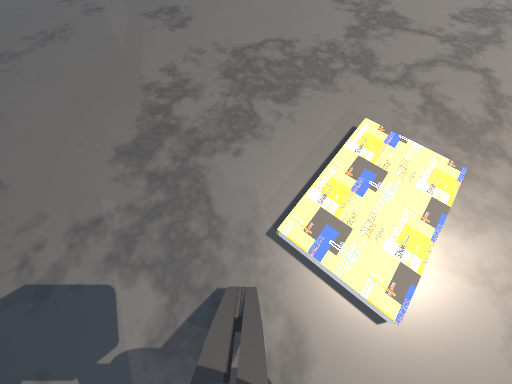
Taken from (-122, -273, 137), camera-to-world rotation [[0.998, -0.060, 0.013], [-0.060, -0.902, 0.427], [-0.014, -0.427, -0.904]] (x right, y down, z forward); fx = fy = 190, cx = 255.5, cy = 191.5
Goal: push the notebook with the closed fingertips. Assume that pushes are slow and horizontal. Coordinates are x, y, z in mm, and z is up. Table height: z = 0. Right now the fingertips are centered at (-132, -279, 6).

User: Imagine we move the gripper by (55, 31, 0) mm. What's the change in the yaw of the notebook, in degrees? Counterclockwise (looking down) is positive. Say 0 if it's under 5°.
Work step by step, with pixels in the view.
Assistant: The push goes from (242, 293) to (321, 236).
In the view, it goes mostly right.
The center of mass is at (374, 199).
The push's line passes through the center of mass.
Pushing right, through the center of mass, slides it with almost no turn.
Answer: 0
